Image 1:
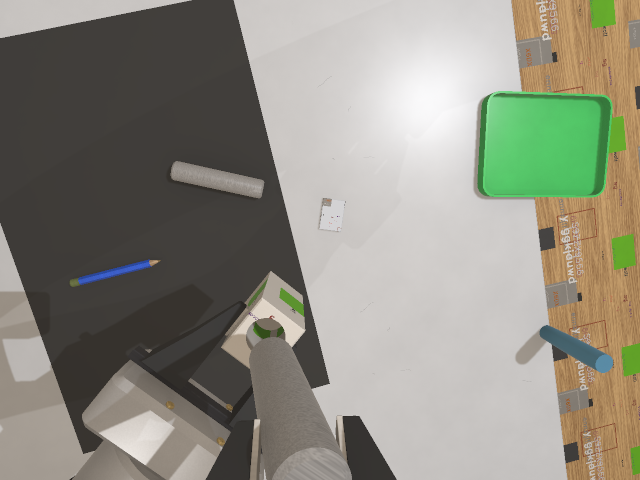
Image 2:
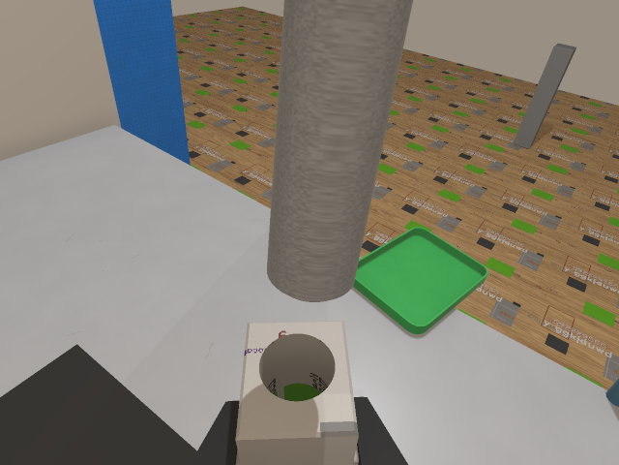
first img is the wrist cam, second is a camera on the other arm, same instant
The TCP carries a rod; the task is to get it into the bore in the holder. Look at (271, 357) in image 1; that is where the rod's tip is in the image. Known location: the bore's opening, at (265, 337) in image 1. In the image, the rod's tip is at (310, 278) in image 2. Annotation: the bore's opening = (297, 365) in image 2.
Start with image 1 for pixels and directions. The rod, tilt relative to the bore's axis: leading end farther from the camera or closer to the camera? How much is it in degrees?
farther, 3.6°

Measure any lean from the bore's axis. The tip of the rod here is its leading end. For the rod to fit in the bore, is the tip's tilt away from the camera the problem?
Yes

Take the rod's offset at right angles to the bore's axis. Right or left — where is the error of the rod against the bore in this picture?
Right

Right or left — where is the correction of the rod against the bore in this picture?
Left

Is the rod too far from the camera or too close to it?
Too close to the camera, by 1.3 mm.

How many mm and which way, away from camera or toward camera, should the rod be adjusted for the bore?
1.3 mm away from the camera.

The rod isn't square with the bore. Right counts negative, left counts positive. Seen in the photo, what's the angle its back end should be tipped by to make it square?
8.4°

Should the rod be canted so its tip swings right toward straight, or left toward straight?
Right
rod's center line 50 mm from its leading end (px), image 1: (285, 404)
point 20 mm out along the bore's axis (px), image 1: (263, 350)
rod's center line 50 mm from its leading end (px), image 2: (340, 54)
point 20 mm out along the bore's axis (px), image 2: (296, 319)
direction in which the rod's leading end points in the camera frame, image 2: [-0.11, 0.85, 0.52]
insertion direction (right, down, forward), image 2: [-0.02, 0.78, 0.63]
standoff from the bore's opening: 31.0 mm
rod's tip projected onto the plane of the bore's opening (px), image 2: (308, 354)
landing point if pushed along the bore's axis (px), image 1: (274, 336)
